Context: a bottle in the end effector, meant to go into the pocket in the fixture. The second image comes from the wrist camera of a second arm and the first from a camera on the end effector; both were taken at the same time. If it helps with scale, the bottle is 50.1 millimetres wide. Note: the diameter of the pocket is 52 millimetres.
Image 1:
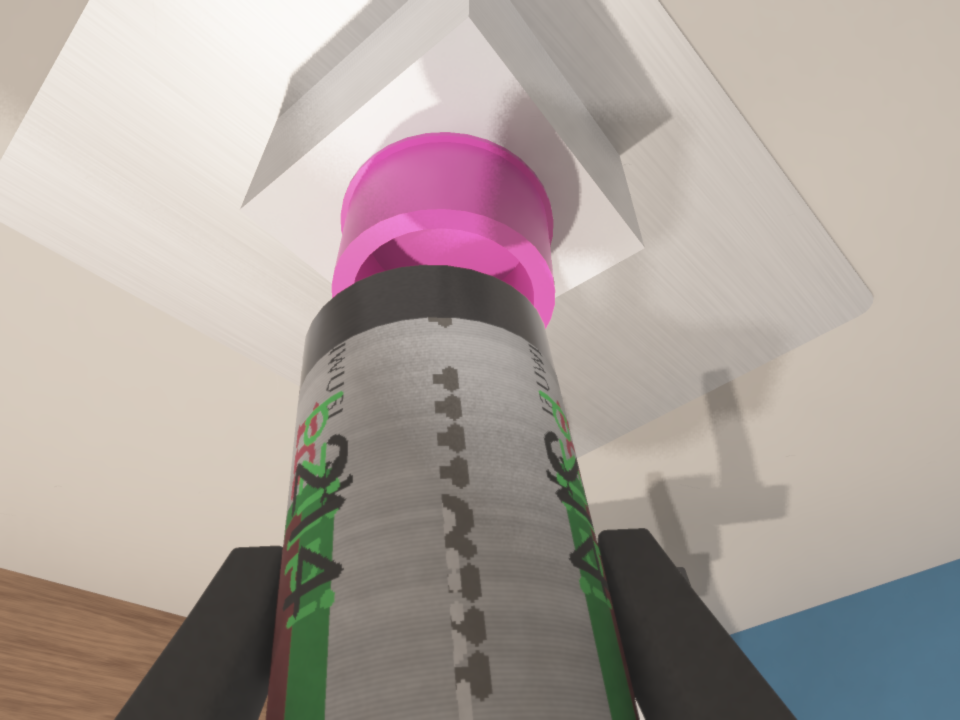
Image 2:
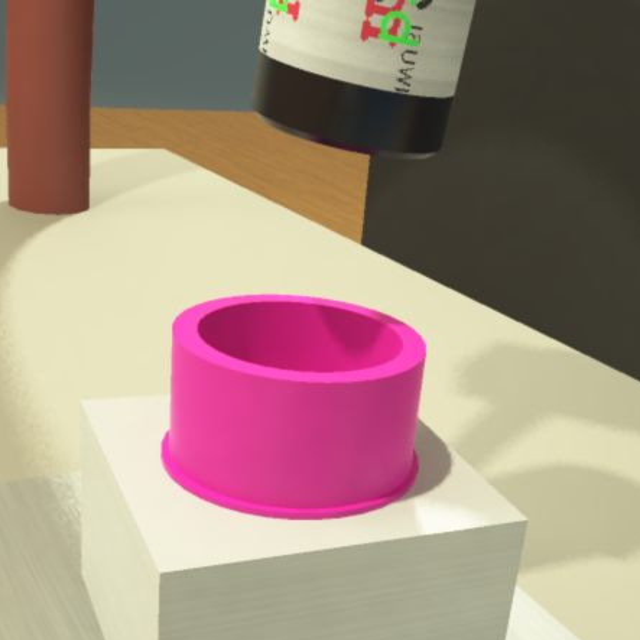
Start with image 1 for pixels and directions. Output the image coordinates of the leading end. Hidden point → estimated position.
(427, 352)

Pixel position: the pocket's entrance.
(443, 302)

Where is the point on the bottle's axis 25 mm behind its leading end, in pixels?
(434, 450)

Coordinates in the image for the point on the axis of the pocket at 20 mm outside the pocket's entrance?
(441, 353)

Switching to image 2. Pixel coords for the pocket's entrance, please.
(301, 333)

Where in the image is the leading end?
(346, 132)

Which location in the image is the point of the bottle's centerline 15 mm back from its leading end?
(357, 73)

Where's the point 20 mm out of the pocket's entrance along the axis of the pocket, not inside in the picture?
(307, 257)

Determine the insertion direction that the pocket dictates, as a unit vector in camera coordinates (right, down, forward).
[-0.13, 0.90, 0.41]

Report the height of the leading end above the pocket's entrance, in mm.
46.5

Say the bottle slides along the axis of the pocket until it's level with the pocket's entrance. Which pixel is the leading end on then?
(330, 303)

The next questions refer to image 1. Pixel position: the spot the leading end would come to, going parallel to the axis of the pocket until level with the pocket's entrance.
(436, 220)

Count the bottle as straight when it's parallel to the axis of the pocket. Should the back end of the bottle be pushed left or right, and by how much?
Left, 6°

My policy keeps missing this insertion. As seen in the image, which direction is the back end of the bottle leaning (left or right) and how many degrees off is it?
Right, 6 degrees

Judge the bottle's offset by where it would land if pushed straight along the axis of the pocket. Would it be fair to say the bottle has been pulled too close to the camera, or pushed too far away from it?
pulled

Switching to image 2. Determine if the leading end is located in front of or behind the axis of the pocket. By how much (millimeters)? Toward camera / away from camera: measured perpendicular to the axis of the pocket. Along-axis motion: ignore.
27.7 mm behind

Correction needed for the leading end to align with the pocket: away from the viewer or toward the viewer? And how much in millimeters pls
27.7 mm toward

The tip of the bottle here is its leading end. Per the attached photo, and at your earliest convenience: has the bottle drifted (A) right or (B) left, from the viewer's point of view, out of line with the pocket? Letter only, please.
A
